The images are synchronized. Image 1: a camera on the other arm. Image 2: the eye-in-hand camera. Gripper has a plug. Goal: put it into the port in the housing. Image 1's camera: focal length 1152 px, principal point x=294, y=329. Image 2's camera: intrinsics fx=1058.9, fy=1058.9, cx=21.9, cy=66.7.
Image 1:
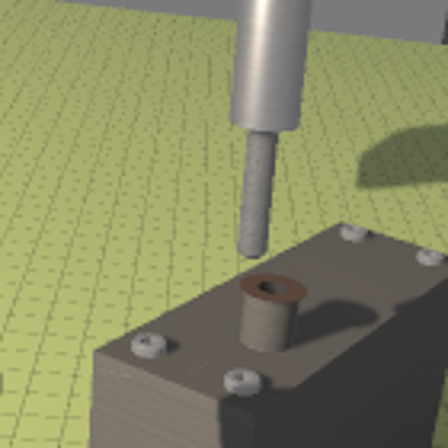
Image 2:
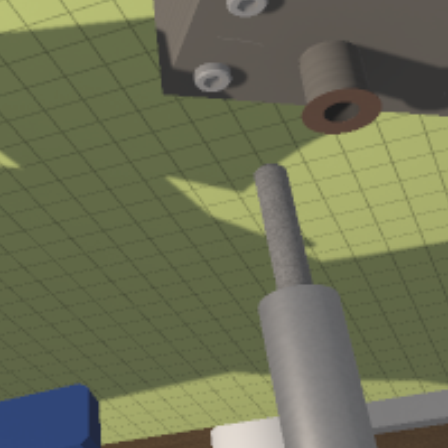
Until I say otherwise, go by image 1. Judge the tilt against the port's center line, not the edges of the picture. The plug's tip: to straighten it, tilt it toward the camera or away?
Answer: Away, by 2°.

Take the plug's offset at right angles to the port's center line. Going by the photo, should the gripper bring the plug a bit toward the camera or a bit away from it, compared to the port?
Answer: A bit away from the camera, 9.7 mm.

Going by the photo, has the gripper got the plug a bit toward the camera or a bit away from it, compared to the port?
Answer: A bit toward the camera, 9.7 mm.

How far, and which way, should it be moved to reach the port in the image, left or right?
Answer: 3.6 mm right
